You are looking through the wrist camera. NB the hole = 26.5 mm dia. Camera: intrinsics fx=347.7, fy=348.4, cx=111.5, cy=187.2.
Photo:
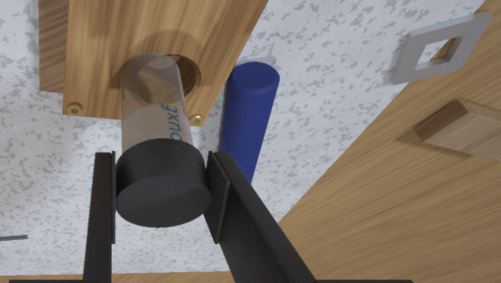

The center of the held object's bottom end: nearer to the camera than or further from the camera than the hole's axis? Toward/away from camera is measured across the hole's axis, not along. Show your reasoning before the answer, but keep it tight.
Tip at [149, 77], hole at [166, 84]
Gap along the axis ≈ 2.2 mm
Pushed straight in, it lands at [149, 74]
Its miss has a component of 14.2 px nearer to the camera
Scale that way ≈ 1.89 px/mm
Offset = 14.2 / 1.89 = 7.5 mm
=> nearer

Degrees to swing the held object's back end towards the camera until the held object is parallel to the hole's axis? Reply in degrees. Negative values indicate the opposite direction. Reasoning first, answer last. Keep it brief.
Tip at [149, 77]
50 mm back along its center line: [159, 172]
If it were straight, that would be at [165, 175]
The difference has a component of 3.4 px nearer to the camera
At about 1.76 px/mm, that's 3.4 / 1.76 = 1.9 mm
Its back end leans asin(1.9 / 50) = 2° that way, so its tip points further from the camera
=> -2

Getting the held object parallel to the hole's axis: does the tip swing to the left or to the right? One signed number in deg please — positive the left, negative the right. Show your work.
Tip at [149, 77]
50 mm back along its center line: [159, 172]
If it were straight, that would be at [165, 175]
The difference has a component of 5.0 px to the left
At about 3.06 px/mm, that's 5.0 / 3.06 = 1.6 mm
Its back end leans asin(1.6 / 50) = 2° that way, so its tip points to the right
=> 2

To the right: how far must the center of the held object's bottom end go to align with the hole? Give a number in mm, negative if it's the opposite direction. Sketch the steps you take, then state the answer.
Tip at [149, 77], hole at [166, 84]
Gap along the axis ≈ 2.2 mm
Pushed straight in, it lands at [149, 74]
Its miss has a component of 14.7 px to the left
Scale that way ≈ 2.4 px/mm
Offset = 14.7 / 2.4 = 6.1 mm
=> 6.1
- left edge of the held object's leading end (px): [123, 83]
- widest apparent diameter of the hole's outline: 63 px
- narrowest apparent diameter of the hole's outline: 48 px
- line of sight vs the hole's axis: 41°
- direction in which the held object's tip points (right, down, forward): [0.00, -0.81, 0.59]
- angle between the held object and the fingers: 24°
